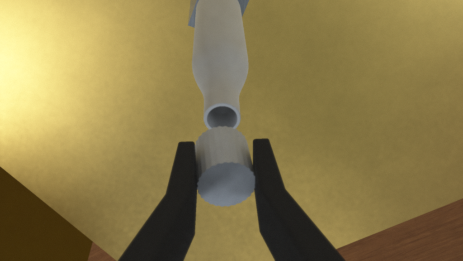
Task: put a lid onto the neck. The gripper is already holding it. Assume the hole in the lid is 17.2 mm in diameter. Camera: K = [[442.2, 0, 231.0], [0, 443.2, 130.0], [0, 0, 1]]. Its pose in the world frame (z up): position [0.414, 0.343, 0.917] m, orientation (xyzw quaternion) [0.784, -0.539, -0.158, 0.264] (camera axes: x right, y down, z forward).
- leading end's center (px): (221, 148)
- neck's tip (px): (222, 119)
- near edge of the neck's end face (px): (221, 103)
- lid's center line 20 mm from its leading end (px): (226, 182)
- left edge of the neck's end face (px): (203, 119)
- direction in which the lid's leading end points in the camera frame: [-0.11, -0.58, 0.81]
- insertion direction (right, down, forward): [-0.04, -0.58, 0.81]
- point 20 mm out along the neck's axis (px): (223, 147)
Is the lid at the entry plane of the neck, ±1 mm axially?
no
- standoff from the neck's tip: 20.4 mm
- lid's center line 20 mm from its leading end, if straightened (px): (222, 182)
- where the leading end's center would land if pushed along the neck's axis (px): (220, 118)
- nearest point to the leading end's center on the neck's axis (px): (223, 148)
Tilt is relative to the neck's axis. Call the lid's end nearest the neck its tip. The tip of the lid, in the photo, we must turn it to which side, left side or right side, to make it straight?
right
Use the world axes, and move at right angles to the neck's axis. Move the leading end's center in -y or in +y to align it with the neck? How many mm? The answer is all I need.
-y, 0.8 mm
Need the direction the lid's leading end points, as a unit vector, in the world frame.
[-0.03, 0.07, -1.00]
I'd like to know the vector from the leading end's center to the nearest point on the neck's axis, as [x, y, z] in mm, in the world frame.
[0.2, -0.8, 0.0]
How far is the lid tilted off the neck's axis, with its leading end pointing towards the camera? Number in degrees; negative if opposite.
0
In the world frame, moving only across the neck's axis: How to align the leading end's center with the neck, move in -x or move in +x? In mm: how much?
+x, 0.2 mm
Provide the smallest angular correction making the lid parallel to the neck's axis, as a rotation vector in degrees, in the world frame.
[-4, -2, 0]
